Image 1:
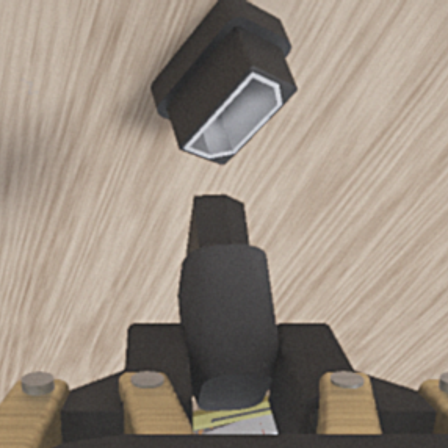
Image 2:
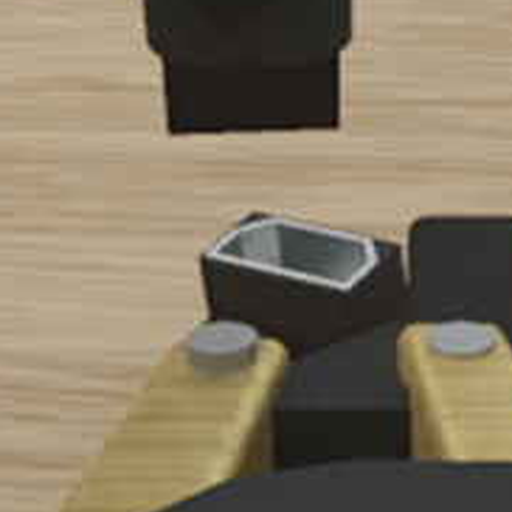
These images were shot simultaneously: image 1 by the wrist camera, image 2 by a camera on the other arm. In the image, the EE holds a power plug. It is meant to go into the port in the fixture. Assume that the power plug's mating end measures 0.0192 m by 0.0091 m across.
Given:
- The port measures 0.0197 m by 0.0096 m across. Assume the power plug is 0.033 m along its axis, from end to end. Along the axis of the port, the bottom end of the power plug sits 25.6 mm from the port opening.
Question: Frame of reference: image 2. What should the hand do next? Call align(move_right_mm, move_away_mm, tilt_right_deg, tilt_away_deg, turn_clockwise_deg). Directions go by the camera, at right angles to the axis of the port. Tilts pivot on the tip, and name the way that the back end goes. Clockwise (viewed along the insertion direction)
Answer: align(3.0, 11.4, -5, 8, 35)
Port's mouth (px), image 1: (237, 120)
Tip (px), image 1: (214, 223)
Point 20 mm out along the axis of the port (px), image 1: (265, 198)
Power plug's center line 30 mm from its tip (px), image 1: (231, 378)
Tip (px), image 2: (253, 111)
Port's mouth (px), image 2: (299, 249)
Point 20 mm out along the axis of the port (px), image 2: (278, 107)
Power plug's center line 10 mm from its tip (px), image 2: (249, 34)
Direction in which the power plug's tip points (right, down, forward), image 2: [-0.02, 0.75, 0.66]
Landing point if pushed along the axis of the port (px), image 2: (282, 301)
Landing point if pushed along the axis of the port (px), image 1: (181, 120)
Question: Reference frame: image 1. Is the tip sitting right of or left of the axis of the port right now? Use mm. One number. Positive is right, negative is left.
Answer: -10.2
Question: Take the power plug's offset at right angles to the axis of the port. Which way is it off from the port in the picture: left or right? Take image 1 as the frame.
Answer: Left
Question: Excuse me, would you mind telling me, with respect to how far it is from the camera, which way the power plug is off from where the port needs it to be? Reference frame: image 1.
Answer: Too near the camera
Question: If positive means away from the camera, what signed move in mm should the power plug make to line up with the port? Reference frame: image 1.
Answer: +5.9 mm
